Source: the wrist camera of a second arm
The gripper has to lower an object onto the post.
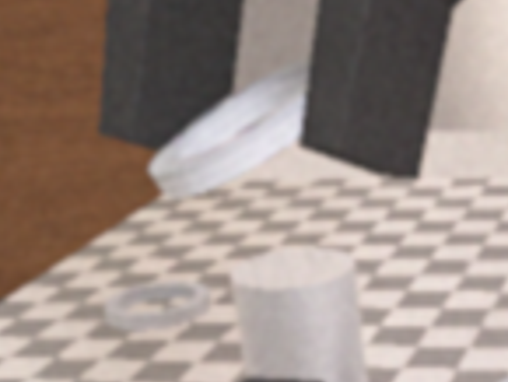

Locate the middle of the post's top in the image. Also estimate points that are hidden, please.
(292, 267)
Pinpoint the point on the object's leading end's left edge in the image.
(166, 193)
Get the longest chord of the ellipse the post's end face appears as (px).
125 px
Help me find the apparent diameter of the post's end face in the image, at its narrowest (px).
38 px
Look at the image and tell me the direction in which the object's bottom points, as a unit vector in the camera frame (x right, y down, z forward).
[0.48, 0.74, 0.47]
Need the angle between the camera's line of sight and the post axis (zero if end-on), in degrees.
72 degrees
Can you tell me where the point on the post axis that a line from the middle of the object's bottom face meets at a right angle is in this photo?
(274, 130)
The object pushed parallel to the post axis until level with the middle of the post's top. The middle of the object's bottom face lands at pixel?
(277, 275)
